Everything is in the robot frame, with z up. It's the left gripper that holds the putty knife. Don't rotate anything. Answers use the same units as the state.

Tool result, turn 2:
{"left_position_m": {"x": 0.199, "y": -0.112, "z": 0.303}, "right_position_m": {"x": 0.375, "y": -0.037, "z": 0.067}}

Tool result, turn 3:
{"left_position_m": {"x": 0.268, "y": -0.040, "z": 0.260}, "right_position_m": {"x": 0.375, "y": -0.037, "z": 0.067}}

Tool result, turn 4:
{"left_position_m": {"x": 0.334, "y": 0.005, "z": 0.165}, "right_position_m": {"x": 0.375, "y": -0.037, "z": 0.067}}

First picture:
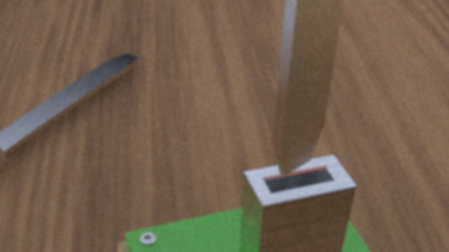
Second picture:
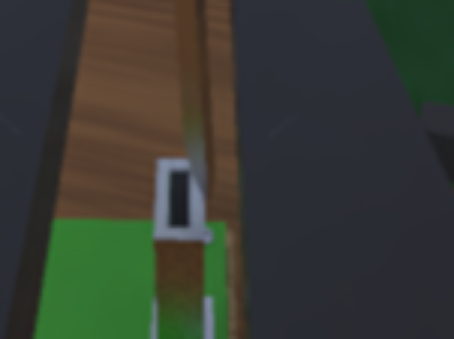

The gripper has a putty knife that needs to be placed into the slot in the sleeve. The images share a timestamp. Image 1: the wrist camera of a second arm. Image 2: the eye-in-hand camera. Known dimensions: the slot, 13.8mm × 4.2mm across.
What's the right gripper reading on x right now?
0.375 m
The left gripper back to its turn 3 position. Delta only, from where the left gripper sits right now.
{"x": -0.066, "y": -0.045, "z": 0.095}
